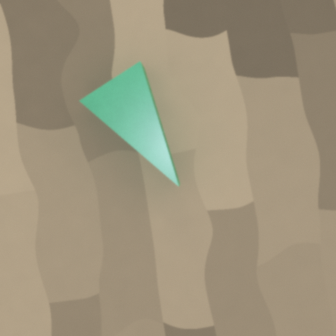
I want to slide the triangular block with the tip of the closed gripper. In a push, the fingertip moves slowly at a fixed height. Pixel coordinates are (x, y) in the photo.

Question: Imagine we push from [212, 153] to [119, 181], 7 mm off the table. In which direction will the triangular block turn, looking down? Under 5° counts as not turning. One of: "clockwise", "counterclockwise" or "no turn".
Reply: clockwise

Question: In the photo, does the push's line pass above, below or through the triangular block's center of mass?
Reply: Below it

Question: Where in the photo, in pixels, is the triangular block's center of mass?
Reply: [135, 117]

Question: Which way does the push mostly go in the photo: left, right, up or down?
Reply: left
